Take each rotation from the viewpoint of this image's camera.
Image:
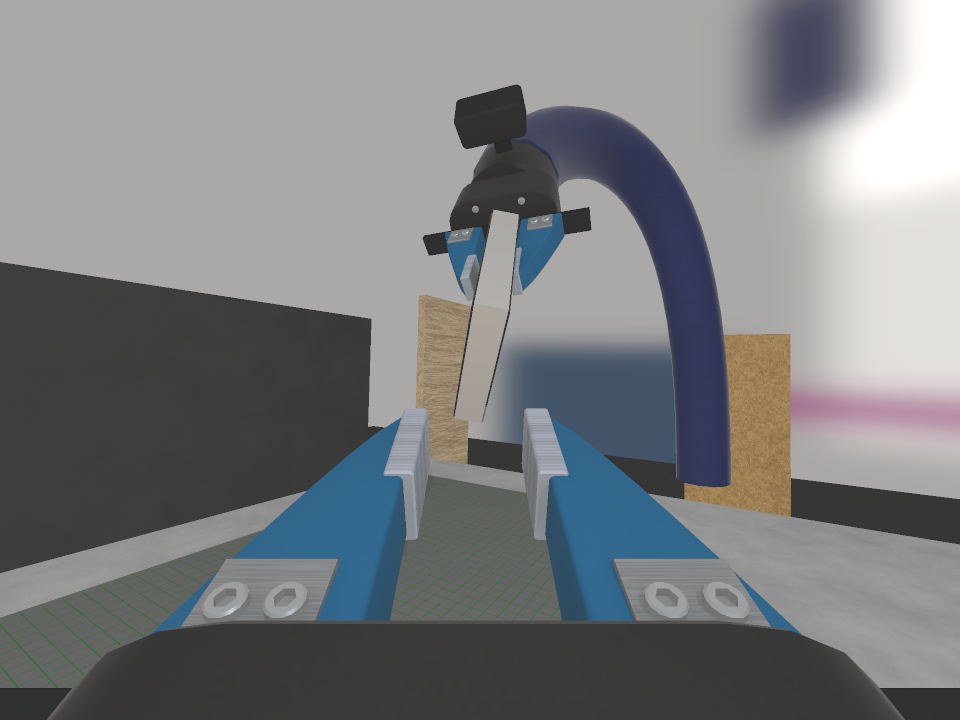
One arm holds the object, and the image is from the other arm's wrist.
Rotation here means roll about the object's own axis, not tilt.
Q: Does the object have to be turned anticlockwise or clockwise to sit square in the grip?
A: anticlockwise
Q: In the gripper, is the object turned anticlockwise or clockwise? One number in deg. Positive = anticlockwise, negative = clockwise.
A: -23
